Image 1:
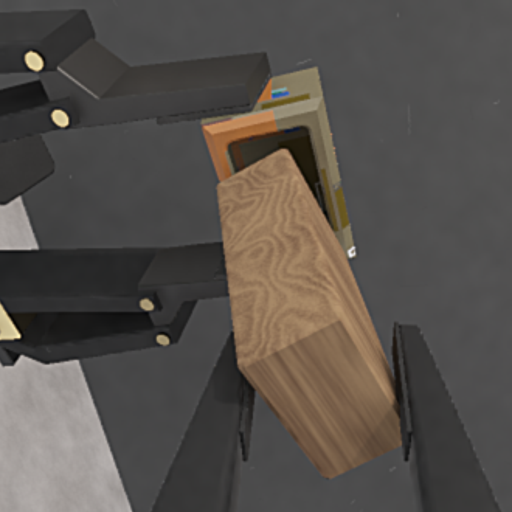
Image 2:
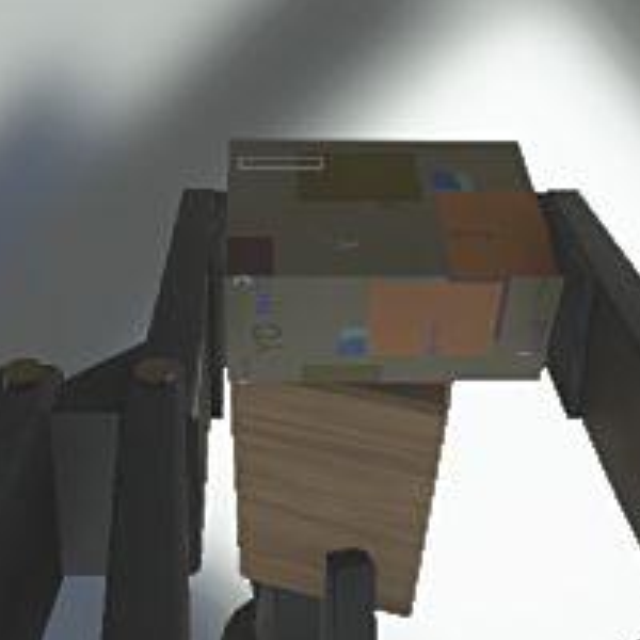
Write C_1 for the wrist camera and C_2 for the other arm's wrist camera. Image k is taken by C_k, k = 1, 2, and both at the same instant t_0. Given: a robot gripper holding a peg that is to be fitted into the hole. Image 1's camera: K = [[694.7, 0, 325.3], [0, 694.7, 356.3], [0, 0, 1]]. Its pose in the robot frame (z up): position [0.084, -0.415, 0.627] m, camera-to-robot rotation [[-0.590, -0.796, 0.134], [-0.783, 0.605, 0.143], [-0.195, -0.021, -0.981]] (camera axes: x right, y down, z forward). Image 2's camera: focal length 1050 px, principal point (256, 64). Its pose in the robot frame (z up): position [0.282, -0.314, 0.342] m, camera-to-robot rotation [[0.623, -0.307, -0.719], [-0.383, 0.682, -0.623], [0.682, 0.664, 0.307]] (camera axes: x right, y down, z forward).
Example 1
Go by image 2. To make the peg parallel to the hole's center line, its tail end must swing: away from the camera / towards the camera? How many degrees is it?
6 deg towards
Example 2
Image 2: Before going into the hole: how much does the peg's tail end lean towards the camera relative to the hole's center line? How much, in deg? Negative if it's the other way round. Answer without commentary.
-6
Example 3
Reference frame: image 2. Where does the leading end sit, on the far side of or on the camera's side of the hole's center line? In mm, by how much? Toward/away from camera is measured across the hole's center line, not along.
2 mm to the camera's side
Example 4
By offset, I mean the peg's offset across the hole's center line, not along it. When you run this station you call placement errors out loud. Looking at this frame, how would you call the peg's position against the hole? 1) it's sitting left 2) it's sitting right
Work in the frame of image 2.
1
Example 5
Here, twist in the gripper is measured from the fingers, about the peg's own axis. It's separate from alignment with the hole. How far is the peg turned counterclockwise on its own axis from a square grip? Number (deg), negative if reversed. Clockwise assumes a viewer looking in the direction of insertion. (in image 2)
26
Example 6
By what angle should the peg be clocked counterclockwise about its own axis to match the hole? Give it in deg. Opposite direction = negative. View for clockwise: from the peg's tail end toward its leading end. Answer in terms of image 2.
-14
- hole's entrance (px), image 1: (283, 200)
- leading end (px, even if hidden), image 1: (283, 220)
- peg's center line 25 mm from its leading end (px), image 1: (295, 265)
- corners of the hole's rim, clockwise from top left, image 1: (225, 144), (307, 125), (335, 249), (263, 265)
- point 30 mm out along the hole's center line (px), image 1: (287, 257)
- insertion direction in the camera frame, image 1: [-0.07, -0.64, 0.77]
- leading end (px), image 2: (346, 336)
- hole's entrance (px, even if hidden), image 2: (372, 316)
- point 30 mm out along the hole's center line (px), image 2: (362, 427)
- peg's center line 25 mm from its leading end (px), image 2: (341, 416)
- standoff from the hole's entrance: 3 mm
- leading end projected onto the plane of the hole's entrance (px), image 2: (347, 322)
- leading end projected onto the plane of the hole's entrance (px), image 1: (282, 215)
